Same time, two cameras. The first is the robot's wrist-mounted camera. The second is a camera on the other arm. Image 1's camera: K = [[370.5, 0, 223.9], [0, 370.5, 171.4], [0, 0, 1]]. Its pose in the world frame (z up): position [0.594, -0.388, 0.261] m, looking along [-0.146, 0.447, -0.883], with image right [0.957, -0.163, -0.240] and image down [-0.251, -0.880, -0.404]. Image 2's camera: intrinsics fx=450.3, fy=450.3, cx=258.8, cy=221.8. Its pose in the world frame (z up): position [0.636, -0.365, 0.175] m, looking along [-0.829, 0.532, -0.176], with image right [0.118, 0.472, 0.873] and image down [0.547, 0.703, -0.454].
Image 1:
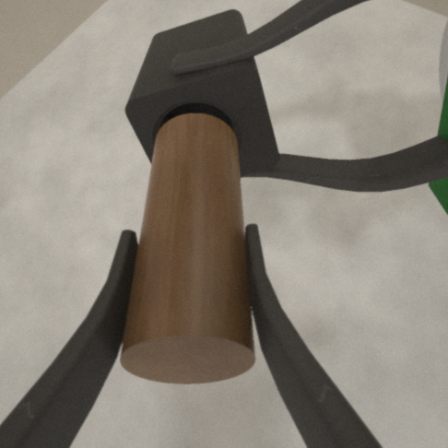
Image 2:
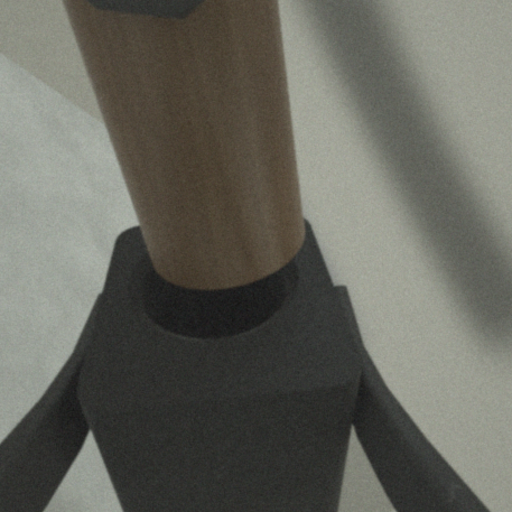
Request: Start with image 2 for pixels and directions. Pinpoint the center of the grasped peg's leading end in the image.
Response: (227, 238)

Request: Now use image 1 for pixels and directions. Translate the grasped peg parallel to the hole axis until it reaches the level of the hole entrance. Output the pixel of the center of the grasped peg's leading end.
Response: (197, 133)

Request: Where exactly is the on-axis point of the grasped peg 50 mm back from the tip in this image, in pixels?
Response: (191, 277)

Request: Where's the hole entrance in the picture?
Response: (197, 140)

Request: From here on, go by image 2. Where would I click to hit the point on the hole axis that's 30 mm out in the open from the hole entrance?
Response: (200, 130)

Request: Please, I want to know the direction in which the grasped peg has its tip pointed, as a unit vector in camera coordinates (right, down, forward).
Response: [0.15, 0.84, 0.52]

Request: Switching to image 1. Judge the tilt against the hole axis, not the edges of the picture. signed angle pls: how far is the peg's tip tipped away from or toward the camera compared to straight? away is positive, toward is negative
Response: -8°

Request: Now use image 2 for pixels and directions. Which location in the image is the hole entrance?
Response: (214, 275)

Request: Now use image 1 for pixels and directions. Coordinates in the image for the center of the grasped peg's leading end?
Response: (196, 146)

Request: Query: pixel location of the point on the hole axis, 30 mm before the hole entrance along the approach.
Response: (194, 192)

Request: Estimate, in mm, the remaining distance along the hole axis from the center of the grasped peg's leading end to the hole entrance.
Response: 9.3 mm

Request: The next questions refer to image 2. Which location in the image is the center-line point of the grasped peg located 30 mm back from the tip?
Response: (190, 72)

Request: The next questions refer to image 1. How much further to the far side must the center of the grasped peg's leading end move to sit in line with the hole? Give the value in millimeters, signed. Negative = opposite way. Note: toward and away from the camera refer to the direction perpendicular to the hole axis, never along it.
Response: +3.3

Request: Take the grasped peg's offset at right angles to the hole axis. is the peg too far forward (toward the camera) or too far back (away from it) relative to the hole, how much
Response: too far forward, 3.3 mm

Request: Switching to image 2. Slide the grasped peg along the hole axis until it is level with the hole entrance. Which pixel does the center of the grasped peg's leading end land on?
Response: (230, 277)

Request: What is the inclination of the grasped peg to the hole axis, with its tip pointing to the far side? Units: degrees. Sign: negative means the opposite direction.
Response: -2

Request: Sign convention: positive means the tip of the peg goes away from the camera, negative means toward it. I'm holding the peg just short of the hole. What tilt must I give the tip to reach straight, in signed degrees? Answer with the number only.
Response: 2

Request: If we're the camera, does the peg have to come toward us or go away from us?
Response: away from us
